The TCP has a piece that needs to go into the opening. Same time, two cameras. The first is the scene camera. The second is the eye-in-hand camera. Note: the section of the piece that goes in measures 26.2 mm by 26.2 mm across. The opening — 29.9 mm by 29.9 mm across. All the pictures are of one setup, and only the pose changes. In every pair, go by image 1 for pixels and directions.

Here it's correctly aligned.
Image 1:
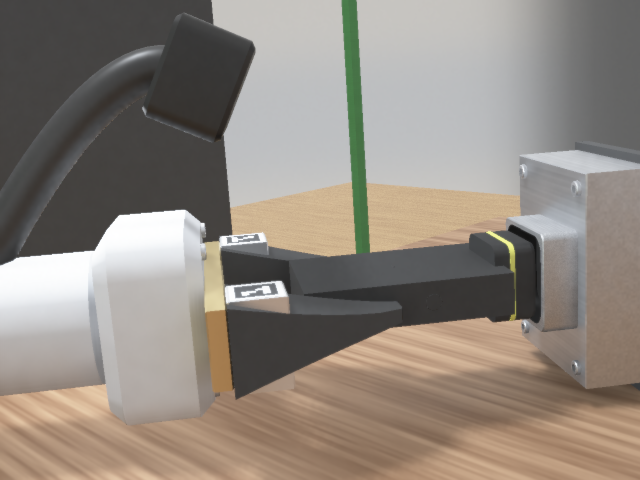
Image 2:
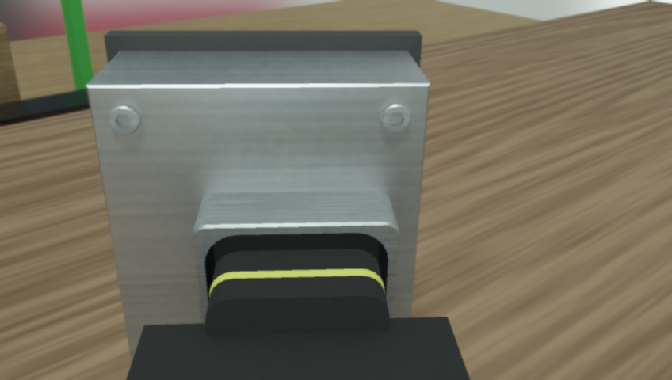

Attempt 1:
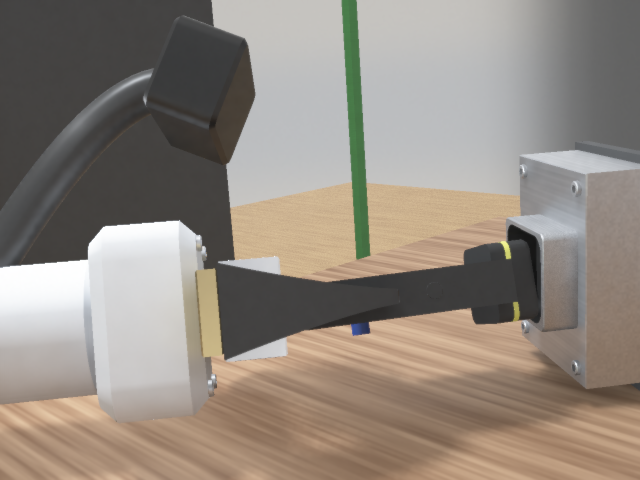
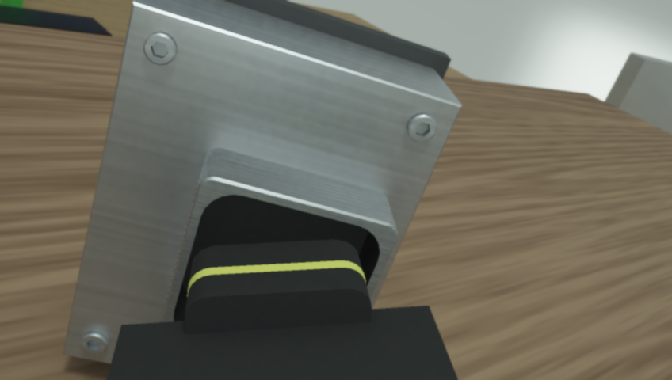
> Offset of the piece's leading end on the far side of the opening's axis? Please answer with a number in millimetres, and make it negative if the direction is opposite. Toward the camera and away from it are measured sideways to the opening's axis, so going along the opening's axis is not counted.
-0.4
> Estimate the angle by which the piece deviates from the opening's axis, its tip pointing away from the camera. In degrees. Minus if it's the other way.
2
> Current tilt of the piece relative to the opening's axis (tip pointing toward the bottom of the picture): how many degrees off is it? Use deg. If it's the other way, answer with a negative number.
-2
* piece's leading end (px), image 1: x=519, y=280
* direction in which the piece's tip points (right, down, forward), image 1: [0.98, -0.12, 0.17]

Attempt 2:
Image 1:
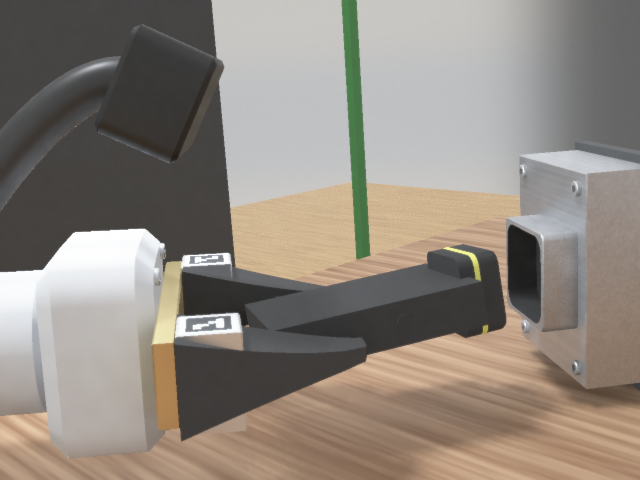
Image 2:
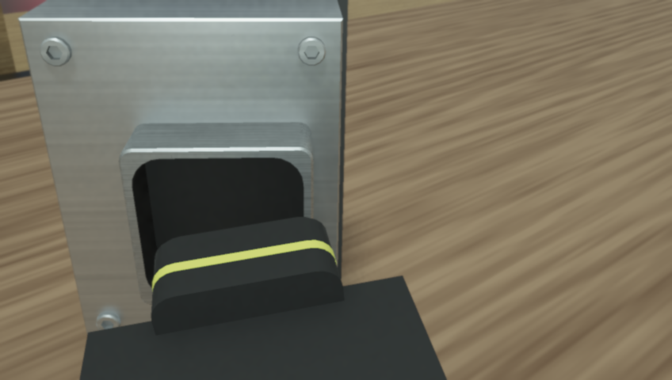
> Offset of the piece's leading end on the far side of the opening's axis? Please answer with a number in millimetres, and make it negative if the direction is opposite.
-5.4
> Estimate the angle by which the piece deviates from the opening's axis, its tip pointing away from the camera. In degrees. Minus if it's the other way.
6
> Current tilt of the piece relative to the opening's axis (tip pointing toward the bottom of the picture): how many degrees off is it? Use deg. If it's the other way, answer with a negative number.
-7
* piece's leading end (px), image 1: x=484, y=284
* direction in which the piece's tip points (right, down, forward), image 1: [0.95, -0.20, 0.23]
